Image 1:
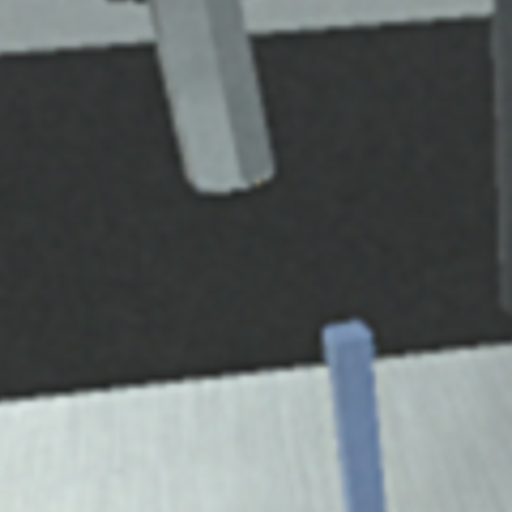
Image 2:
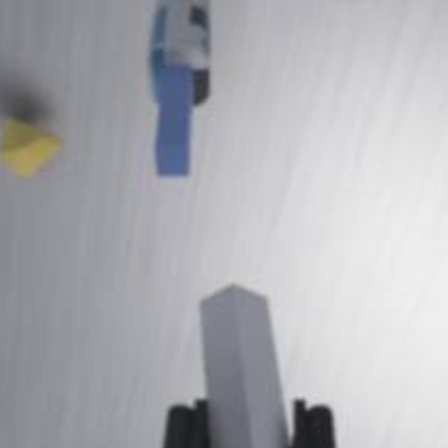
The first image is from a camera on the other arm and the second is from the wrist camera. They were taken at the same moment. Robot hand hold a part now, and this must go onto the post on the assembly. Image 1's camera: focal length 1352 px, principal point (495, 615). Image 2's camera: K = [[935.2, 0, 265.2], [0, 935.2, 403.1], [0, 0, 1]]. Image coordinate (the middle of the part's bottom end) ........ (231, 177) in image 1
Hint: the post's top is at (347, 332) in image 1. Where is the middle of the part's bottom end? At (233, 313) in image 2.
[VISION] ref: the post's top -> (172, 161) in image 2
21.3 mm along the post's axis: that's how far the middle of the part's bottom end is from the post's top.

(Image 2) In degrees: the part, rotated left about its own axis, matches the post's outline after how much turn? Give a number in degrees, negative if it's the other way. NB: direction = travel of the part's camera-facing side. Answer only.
0
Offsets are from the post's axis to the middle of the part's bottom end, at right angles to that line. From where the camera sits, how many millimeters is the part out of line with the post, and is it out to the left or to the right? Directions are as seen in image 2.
12 mm, to the right
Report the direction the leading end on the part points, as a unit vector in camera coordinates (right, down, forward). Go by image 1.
[0.10, 0.81, 0.57]
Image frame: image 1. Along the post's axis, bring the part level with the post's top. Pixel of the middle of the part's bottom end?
(248, 299)
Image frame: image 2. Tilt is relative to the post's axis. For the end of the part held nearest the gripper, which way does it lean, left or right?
right
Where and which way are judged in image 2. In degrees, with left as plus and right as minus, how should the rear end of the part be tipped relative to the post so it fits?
+3°
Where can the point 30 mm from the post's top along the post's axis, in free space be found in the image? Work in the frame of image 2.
(165, 245)
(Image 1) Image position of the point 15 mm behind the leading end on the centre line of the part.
(211, 82)
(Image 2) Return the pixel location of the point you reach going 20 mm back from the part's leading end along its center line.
(242, 386)
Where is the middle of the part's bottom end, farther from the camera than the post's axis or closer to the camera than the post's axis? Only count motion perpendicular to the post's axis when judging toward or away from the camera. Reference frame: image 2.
farther
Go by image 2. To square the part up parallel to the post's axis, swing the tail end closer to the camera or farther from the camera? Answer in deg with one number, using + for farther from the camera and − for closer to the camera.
-3
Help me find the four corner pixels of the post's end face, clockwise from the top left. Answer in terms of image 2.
(154, 146), (188, 145), (189, 176), (156, 177)
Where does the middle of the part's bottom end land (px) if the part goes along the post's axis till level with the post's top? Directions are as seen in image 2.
(232, 252)
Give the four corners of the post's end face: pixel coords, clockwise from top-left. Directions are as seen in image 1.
(322, 328), (359, 321), (372, 335), (335, 343)
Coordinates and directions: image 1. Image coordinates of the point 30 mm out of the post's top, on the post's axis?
(329, 148)
